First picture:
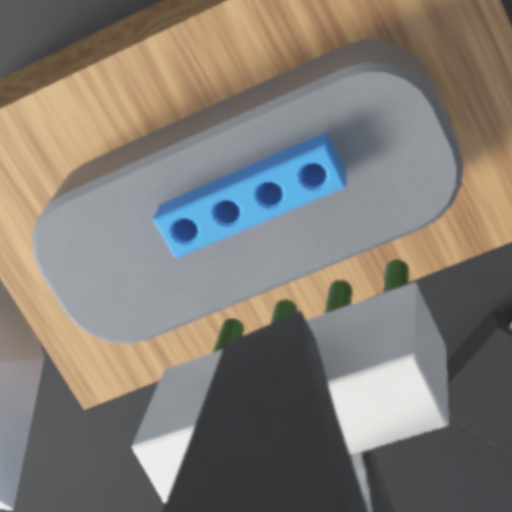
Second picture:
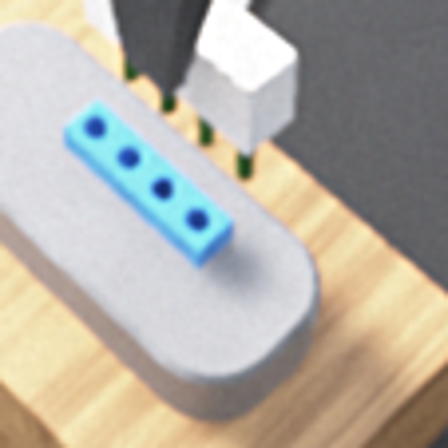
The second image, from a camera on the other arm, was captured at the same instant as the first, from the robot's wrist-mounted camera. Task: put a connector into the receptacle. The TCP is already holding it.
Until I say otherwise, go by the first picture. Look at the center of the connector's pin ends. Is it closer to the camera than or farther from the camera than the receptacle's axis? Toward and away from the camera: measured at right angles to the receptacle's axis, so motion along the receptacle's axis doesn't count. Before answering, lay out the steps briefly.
The first picture: leading end at (313, 299), receptacle at (248, 204)
The second picture: leading end at (187, 122), receptacle at (147, 172)
Let g be the gap along the axis, d the offset away from the first picture's camera, and s the offset to the right in the first picture
s ≈ 11.6 mm
In the first picture it looks 10.3 mm out along the axis: 0.42 g + 0.91 d - 0.08 s = 10.3
In the second picture it looks 7.4 mm out along the axis: 0.48 g - 0.17 d - 0.86 s = 7.4
Solving: g = 34.9 mm, d = -3.8 mm
=> closer

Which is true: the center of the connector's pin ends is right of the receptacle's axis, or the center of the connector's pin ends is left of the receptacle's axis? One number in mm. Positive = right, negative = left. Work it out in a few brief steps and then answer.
Leading end at (313, 299), receptacle at (248, 204)
Gap along the axis ≈ 34.7 mm
Pushed straight in, it lands at (321, 194)
Its miss has a component of 70.5 px right
Scale that way ≈ 6.06 px/mm
Offset = 70.5 / 6.06 = 11.6 mm
=> +11.6

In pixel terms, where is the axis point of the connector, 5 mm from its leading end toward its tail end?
(309, 319)

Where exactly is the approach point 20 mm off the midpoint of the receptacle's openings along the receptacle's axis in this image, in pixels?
(235, 259)

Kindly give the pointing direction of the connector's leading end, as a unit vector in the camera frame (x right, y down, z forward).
[0.13, -0.34, 0.93]

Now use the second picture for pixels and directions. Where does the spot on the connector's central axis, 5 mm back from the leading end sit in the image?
(187, 103)

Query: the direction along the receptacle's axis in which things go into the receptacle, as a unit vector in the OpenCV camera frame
[0.01, 0.64, 0.77]

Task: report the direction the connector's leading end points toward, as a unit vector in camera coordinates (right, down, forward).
[0.03, 0.68, 0.73]

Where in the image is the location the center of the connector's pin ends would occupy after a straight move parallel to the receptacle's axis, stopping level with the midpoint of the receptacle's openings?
(182, 232)
